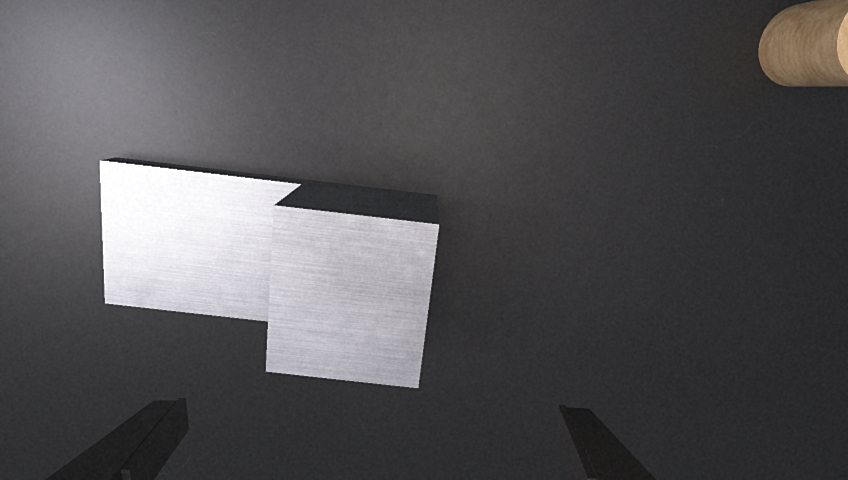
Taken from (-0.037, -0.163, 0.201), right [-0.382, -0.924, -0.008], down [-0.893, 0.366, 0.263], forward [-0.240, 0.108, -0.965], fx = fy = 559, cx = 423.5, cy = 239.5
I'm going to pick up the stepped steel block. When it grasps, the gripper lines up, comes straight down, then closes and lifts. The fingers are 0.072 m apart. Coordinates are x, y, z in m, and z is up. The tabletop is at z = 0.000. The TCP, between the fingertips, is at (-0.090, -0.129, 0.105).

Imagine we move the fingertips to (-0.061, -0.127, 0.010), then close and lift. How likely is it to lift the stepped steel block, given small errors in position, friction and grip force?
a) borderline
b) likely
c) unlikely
a
